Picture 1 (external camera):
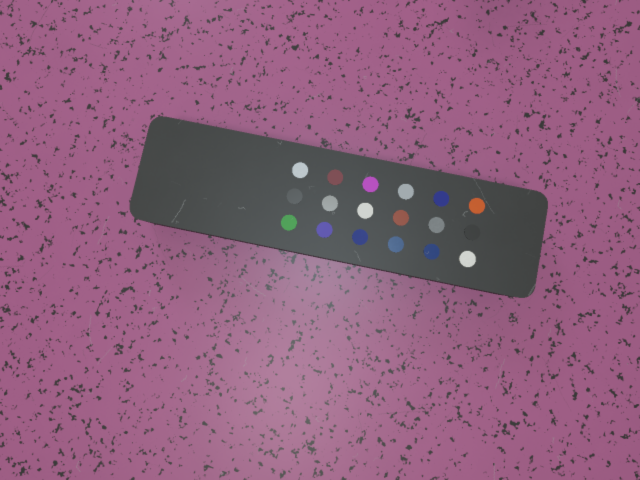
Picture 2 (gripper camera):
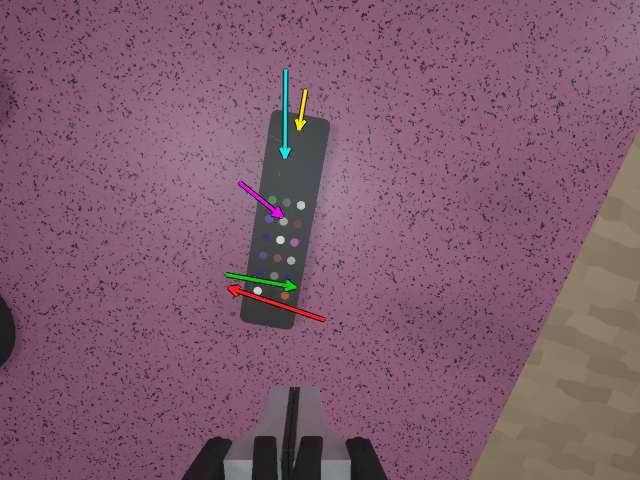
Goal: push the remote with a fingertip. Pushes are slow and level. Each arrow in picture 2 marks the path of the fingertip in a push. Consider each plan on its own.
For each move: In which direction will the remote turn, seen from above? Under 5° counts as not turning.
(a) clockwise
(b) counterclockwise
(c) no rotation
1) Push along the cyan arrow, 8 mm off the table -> c
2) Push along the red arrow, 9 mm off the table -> a
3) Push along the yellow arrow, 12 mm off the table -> c
